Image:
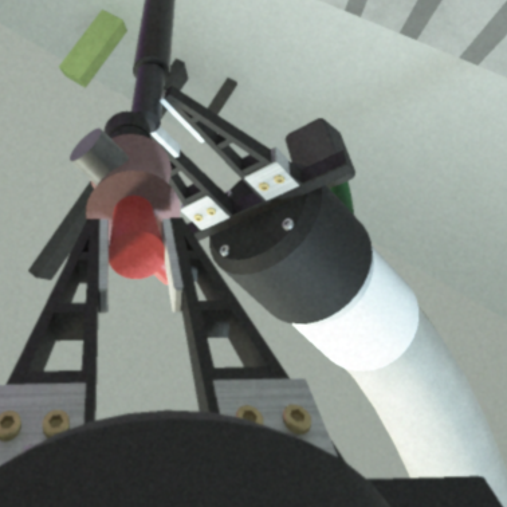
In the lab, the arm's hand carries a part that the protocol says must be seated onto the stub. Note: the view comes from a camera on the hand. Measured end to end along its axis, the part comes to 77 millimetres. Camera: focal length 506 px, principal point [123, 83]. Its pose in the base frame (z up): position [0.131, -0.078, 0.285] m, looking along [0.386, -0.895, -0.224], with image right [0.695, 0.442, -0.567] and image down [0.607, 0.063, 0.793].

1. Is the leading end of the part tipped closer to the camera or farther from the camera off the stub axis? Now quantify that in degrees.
20° farther
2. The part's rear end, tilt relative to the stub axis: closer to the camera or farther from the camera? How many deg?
20° closer
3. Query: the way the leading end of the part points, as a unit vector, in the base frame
[0.14, -0.88, -0.46]
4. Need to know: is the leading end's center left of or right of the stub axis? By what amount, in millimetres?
6.8 mm left
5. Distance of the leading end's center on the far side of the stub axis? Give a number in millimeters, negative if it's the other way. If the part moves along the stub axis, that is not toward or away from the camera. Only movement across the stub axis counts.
1.3
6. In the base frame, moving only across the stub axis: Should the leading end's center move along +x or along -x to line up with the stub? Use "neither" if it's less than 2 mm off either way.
+x
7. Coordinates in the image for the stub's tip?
[144, 125]
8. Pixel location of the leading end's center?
[127, 132]
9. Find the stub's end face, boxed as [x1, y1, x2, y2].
[133, 117, 155, 133]
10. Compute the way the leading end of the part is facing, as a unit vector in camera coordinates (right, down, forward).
[-0.03, -0.34, 0.94]
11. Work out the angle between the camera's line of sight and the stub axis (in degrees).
44
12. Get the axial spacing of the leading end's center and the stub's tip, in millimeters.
3.8
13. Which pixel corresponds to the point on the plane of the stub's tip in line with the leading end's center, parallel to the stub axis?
[128, 125]
